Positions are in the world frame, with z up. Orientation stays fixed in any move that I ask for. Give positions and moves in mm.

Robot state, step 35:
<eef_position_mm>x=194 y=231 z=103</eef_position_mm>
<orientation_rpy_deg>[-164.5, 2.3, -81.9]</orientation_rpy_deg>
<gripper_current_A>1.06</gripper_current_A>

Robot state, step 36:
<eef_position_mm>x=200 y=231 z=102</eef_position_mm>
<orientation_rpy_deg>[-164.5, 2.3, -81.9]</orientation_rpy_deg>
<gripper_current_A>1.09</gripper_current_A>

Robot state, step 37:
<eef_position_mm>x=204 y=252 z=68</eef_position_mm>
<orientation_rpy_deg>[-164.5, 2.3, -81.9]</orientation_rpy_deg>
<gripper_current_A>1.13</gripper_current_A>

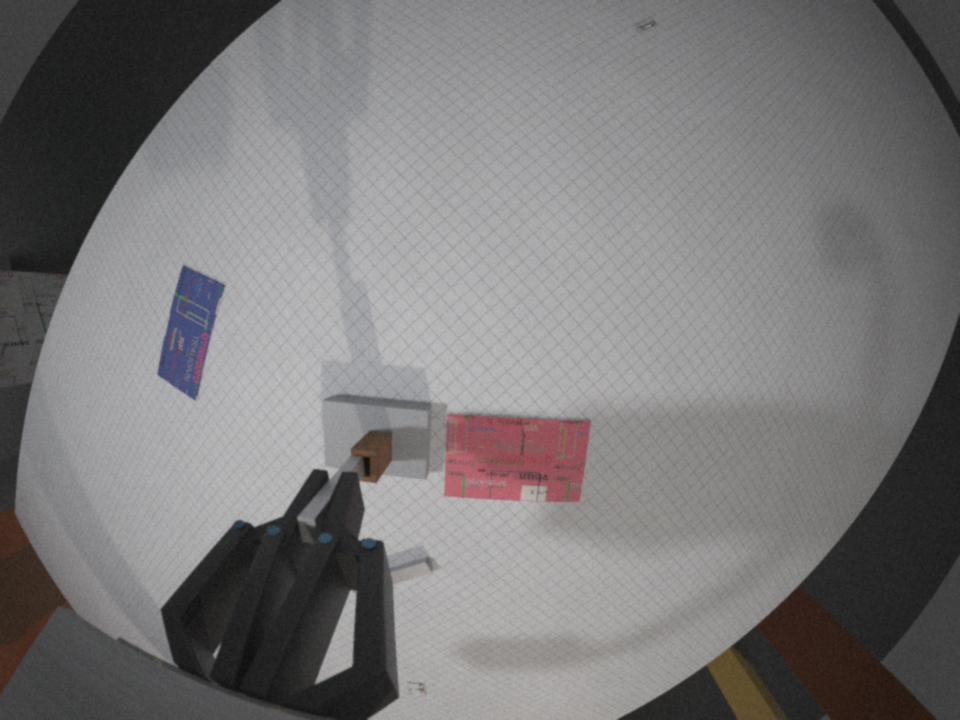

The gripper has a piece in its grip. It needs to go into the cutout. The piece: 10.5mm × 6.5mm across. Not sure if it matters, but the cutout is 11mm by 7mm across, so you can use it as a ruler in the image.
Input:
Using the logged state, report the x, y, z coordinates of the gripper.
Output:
x=204 y=252 z=68
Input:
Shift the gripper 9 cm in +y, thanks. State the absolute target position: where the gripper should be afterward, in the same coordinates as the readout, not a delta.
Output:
x=204 y=342 z=68
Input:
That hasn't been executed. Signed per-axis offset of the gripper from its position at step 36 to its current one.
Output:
x=4 y=21 z=-34
